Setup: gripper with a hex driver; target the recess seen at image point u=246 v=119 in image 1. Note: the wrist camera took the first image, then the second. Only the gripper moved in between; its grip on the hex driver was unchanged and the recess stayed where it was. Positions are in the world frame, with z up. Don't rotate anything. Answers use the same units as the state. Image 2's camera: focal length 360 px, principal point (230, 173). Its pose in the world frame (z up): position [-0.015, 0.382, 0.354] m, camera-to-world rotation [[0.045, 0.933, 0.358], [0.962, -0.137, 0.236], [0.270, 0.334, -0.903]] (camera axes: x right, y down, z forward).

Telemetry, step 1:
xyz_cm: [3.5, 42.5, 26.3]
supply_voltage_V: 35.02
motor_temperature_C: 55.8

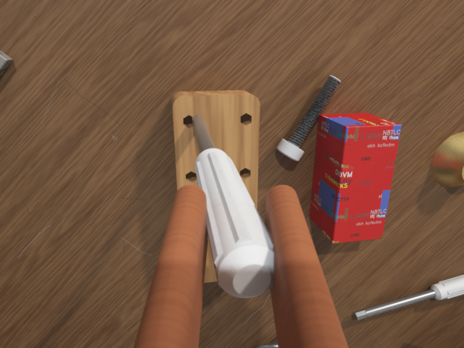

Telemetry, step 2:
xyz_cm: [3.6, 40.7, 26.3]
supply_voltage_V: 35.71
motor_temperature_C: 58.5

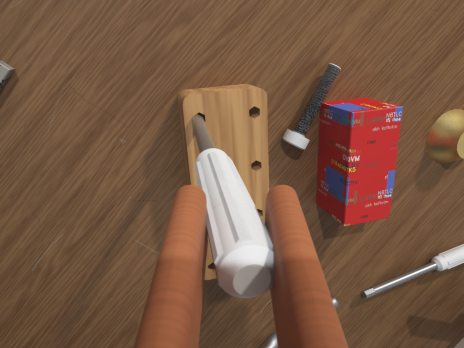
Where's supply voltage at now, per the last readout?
35.71 V
